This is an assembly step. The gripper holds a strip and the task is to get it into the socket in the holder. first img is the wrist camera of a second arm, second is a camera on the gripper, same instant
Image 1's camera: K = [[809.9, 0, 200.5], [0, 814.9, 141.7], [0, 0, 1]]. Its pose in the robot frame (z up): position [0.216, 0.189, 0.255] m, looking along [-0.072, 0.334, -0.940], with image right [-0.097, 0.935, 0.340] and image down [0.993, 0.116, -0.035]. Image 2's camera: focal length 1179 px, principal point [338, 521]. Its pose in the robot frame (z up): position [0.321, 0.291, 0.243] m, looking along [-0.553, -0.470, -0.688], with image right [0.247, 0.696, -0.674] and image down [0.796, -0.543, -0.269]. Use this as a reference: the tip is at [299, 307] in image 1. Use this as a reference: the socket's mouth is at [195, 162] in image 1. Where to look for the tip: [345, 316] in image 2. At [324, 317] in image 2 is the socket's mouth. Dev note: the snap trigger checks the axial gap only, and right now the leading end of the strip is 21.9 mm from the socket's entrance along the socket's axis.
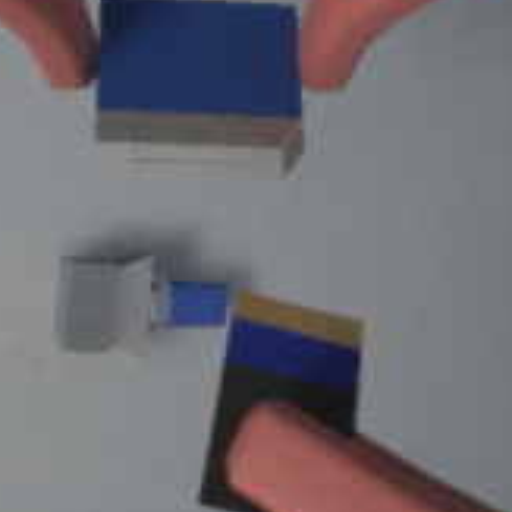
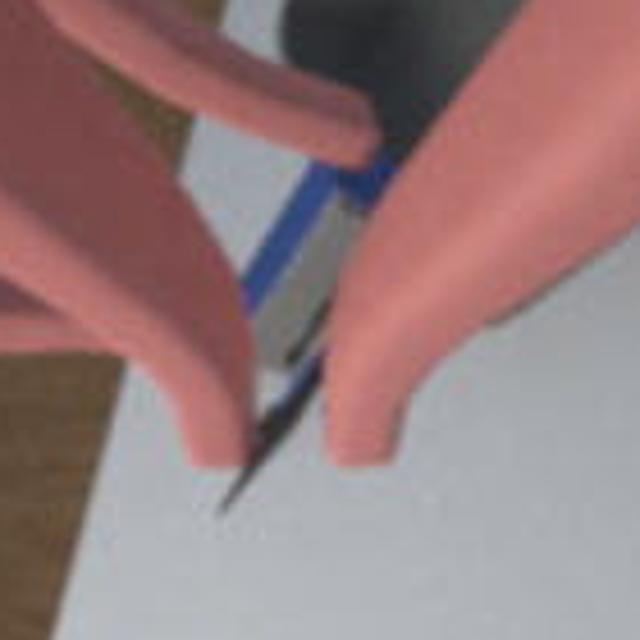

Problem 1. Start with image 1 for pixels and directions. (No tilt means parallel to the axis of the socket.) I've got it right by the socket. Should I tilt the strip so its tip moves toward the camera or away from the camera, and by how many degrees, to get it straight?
Tip toward the camera, 20°
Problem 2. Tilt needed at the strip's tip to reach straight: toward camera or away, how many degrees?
Toward, 20°
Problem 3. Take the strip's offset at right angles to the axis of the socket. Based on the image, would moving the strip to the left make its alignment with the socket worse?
No
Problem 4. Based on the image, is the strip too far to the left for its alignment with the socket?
No
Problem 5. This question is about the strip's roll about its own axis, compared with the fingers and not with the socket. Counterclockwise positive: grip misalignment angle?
-30°
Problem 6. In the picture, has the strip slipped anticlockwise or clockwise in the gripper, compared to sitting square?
clockwise
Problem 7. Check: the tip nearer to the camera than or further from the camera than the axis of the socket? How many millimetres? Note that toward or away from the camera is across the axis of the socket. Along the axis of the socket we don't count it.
Nearer, 3 mm
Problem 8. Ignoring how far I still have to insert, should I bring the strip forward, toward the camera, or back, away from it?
I should bring it back.
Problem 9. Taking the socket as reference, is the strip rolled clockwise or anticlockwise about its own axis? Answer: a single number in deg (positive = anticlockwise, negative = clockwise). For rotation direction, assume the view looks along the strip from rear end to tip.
0
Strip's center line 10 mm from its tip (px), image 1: [290, 377]
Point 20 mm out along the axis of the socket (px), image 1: [196, 298]
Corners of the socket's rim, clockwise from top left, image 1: [132, 157], [258, 162], [255, 166], [132, 162]
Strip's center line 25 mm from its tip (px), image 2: [263, 456]
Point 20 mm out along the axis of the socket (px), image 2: [328, 406]
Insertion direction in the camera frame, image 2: [-0.04, -0.68, 0.73]
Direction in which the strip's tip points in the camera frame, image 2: [0.33, -0.68, 0.65]
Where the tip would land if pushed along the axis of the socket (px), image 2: [338, 221]
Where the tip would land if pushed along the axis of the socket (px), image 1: [292, 152]
